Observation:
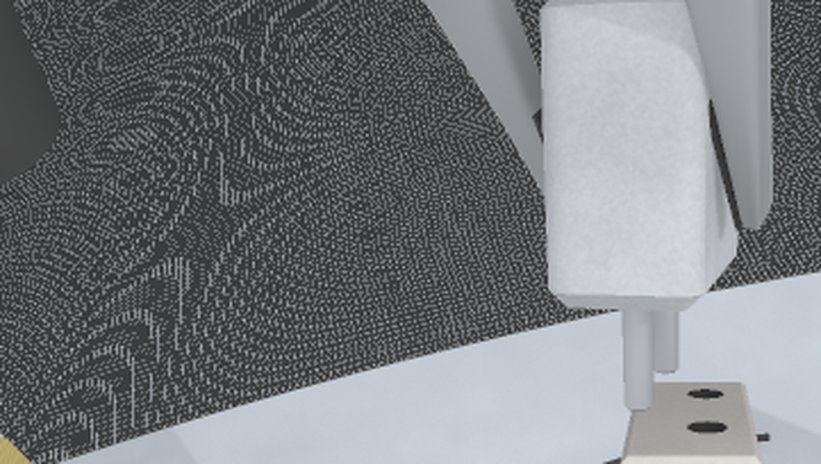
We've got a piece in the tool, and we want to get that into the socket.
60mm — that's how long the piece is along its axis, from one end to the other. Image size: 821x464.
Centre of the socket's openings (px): (706,409)
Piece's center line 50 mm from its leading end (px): (650,62)
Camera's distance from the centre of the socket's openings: 14.5 cm
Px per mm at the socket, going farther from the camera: 1.8
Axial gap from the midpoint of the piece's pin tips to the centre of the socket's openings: 3.4 mm
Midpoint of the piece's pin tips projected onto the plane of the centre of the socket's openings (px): (653,409)
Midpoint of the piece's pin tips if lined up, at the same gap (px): (706,388)

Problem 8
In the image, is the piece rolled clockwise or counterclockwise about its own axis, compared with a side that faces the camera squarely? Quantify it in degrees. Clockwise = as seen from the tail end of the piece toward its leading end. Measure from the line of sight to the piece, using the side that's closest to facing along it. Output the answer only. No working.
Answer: Clockwise, 13°

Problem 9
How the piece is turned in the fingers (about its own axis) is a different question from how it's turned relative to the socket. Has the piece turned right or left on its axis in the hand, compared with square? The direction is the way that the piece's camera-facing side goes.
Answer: Right

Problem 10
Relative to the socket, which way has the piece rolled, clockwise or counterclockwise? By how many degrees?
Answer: Clockwise, 10°

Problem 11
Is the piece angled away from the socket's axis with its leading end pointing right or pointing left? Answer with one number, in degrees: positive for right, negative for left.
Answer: 0

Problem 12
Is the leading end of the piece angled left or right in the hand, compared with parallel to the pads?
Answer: Left

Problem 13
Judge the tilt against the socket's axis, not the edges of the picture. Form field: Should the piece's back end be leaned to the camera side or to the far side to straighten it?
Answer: The back end should be leaned 3° to the far side.
